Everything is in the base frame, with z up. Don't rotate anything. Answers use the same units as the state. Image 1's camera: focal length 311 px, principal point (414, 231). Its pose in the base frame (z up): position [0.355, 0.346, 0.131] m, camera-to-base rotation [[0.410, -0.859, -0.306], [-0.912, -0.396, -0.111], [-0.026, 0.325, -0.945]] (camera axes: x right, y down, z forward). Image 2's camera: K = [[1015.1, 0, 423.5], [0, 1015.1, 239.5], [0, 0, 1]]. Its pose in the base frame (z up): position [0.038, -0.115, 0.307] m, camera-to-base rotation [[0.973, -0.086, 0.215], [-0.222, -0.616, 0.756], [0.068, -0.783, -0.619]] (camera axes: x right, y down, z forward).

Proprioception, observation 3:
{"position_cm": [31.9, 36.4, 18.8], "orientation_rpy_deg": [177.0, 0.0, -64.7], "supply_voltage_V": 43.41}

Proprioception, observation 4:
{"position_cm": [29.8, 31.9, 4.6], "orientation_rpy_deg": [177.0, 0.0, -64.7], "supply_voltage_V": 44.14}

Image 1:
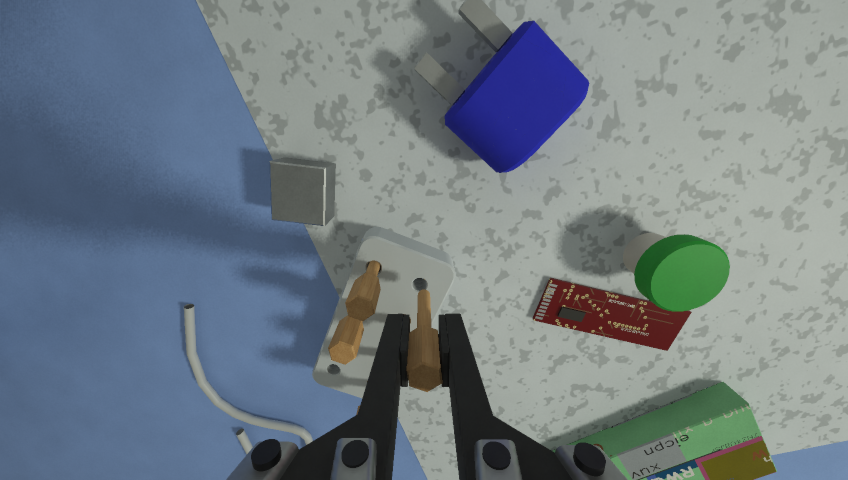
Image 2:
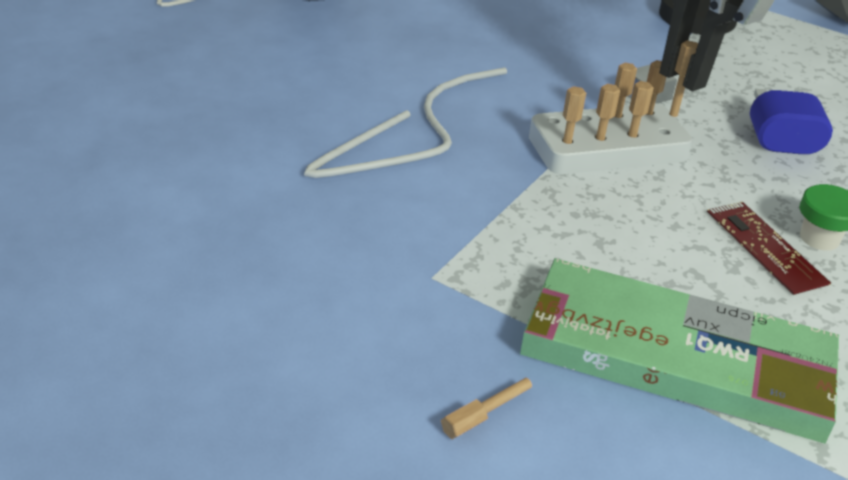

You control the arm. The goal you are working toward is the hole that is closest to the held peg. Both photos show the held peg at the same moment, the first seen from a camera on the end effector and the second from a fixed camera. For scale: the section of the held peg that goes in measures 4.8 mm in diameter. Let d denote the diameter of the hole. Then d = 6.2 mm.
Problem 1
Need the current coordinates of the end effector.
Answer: [29.8, 31.9, 4.6]
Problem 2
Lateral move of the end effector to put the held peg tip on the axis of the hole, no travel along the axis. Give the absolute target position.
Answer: [29.6, 32.0, 4.6]
